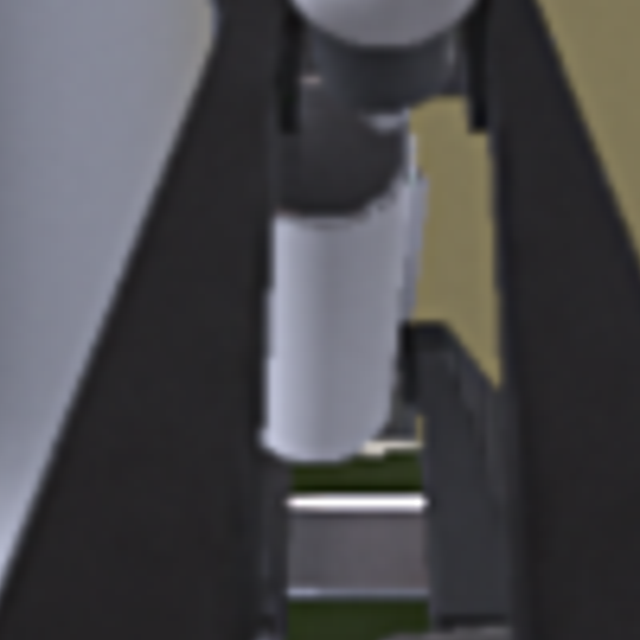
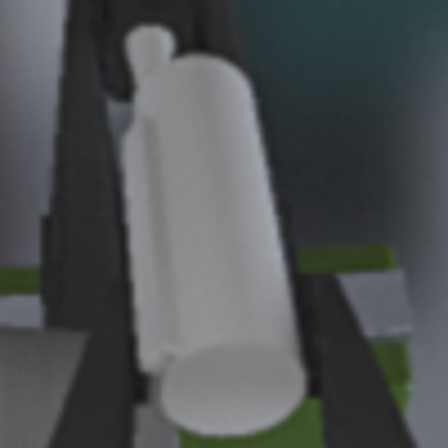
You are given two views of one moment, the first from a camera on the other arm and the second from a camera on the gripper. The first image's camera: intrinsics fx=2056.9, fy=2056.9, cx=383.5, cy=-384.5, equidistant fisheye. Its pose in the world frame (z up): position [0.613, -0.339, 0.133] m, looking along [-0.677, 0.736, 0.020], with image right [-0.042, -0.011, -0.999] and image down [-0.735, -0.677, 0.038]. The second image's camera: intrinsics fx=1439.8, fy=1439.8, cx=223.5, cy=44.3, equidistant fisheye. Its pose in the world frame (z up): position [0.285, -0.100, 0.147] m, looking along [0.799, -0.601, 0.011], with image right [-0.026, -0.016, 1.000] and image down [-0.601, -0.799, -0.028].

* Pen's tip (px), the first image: (384, 111)
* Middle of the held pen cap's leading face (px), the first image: (322, 149)
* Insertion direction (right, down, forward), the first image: [0.00, -0.74, -0.68]
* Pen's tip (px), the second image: (151, 81)
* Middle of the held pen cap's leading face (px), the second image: (192, 102)
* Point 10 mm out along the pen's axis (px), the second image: (153, 125)
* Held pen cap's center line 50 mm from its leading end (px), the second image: (229, 360)
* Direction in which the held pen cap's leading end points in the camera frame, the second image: [-0.10, -0.59, 0.80]
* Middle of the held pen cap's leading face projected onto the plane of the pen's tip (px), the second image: (191, 98)
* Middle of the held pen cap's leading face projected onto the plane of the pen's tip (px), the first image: (322, 144)

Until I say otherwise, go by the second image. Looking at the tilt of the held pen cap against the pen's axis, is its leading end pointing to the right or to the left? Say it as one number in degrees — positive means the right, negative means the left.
-2

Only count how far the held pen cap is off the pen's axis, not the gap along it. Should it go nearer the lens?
Yes

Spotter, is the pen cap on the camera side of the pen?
No

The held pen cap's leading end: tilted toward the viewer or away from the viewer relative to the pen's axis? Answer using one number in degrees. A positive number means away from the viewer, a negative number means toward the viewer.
0

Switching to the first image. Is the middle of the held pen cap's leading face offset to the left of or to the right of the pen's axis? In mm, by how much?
Left, 5.9 mm

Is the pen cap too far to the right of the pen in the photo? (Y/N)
N
